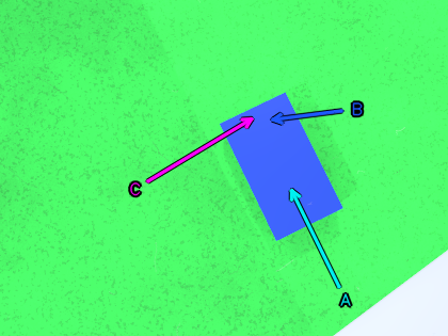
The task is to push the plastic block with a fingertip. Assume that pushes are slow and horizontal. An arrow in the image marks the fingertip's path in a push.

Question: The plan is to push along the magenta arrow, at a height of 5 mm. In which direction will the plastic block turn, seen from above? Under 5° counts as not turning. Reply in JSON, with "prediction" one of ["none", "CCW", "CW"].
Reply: {"prediction": "CW"}
